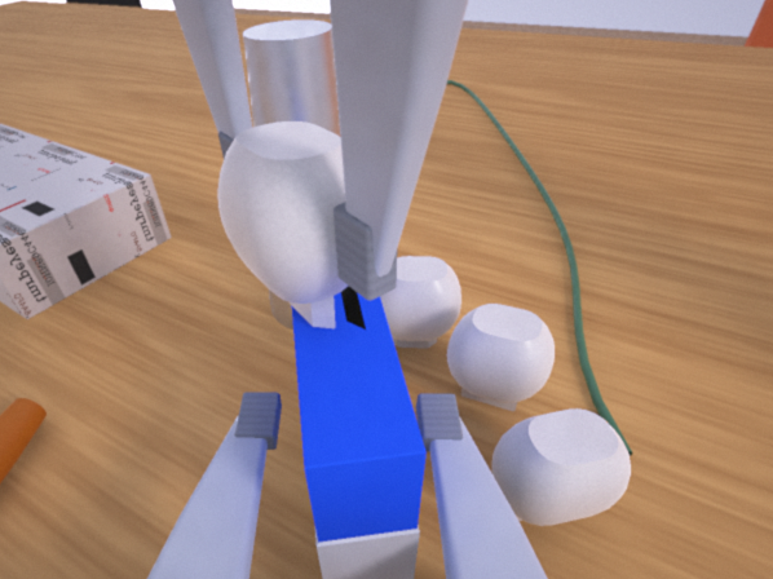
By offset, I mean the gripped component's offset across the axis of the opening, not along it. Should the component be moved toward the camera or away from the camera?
away from the camera

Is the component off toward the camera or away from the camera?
toward the camera

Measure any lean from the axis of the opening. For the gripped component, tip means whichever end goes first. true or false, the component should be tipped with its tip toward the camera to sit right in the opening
false

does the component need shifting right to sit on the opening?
yes

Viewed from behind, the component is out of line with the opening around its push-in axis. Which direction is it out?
Counterclockwise

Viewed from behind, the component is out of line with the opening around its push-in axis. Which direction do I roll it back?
Clockwise
